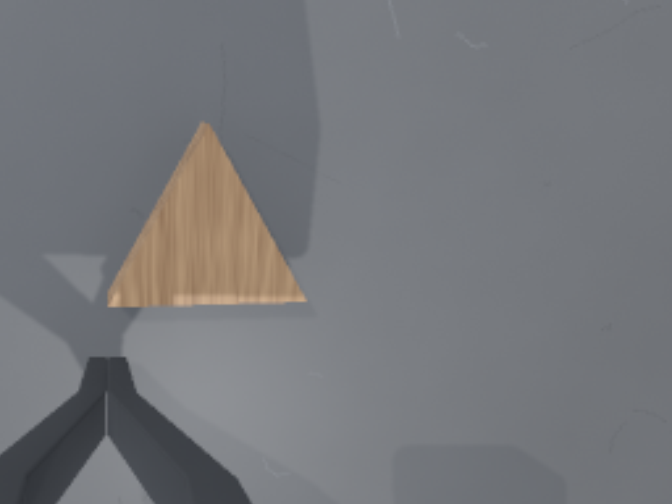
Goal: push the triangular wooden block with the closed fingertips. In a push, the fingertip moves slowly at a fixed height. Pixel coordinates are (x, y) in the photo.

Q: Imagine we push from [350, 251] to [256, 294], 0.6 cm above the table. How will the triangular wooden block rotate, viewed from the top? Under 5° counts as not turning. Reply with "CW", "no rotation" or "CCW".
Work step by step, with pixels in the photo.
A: In the photo, it goes mostly left.
The center of mass is at [204, 241].
The push's line passes below the center of mass.
Pushing left, below the center of mass, turns it clockwise.
Answer: CW
